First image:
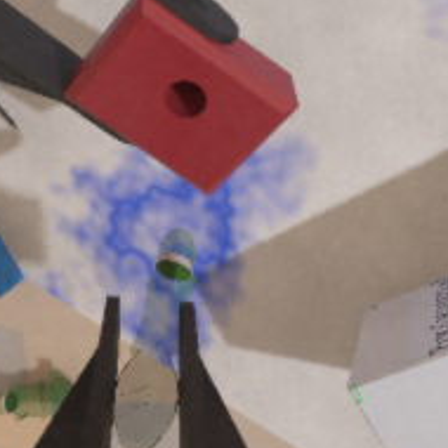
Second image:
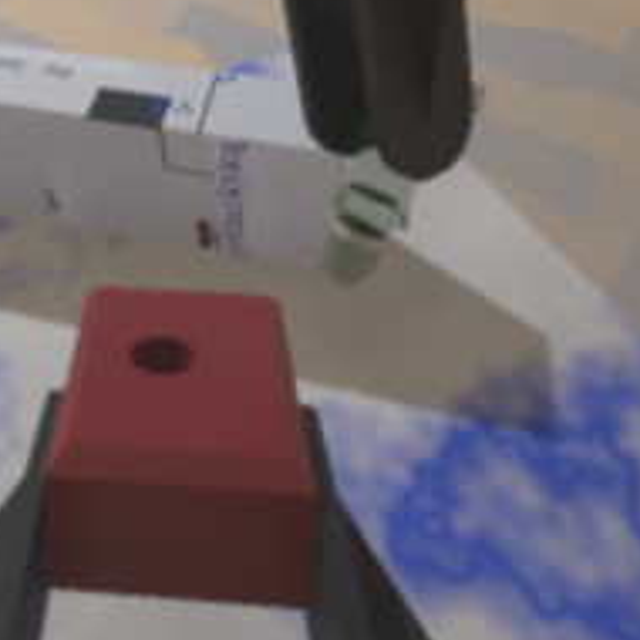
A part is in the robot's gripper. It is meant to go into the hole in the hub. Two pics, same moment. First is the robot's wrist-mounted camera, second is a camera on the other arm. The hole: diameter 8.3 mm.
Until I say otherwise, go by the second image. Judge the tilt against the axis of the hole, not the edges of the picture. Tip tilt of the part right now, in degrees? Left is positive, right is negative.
+17°

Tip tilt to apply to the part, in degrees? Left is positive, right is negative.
-17°

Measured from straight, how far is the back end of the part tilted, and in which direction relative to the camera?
5°, away from the camera

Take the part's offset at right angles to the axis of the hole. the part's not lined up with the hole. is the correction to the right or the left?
to the left

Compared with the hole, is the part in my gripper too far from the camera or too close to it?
It's too far from the camera.

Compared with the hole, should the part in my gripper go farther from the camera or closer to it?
It should go closer to the camera.
